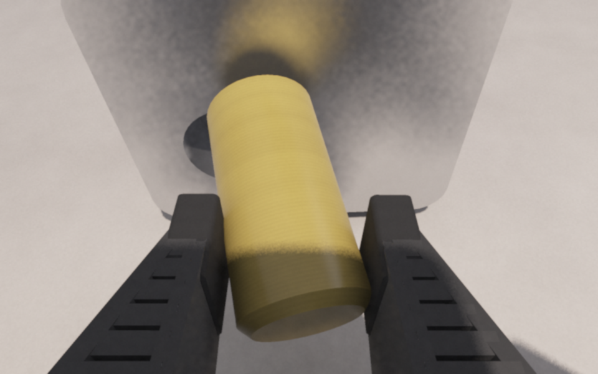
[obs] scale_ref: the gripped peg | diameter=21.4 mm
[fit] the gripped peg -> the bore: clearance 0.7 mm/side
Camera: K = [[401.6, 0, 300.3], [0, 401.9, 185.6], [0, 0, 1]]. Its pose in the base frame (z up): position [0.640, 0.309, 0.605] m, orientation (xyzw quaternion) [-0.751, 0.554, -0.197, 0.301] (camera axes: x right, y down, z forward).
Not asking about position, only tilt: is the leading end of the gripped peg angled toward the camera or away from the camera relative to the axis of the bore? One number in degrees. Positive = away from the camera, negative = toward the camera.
-9
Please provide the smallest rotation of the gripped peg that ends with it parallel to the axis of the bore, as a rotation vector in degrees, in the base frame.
[-4, 11, -11]
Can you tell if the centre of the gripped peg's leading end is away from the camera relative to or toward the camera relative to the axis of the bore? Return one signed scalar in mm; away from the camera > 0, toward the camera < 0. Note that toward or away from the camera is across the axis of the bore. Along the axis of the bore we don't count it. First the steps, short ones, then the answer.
Leading end at (258, 108), bore at (231, 148)
Gap along the axis ≈ 4.1 mm
Pushed straight in, it lands at (259, 96)
Its miss has a component of 55.5 px toward the camera
Scale that way ≈ 3.43 px/mm
Offset = 55.5 / 3.43 = 16.2 mm
=> -16.2
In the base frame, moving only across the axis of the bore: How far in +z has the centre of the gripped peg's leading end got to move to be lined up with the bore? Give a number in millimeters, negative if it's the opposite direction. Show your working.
Move right ≈ -4.9 mm, along [0.32, -0.92, -0.22]
Move away from the camera ≈ 16.2 mm, along [-0.07, 0.21, -0.97]
z: -4.9 × -0.22 + 16.2 × -0.97 = -14.6 mm
=> -14.6
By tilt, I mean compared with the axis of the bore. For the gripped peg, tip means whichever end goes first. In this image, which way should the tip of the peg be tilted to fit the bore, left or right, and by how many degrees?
Right, 14 degrees
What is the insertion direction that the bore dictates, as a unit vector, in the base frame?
[0.94, 0.33, 0.00]
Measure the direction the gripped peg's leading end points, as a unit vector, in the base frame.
[0.84, 0.50, 0.20]
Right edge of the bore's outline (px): (278, 154)
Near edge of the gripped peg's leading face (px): (265, 75)
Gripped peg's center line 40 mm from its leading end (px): (302, 297)
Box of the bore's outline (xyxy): [183, 110, 279, 181]
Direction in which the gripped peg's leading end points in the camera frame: [-0.22, -0.84, 0.50]
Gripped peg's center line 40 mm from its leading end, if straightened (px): (244, 283)
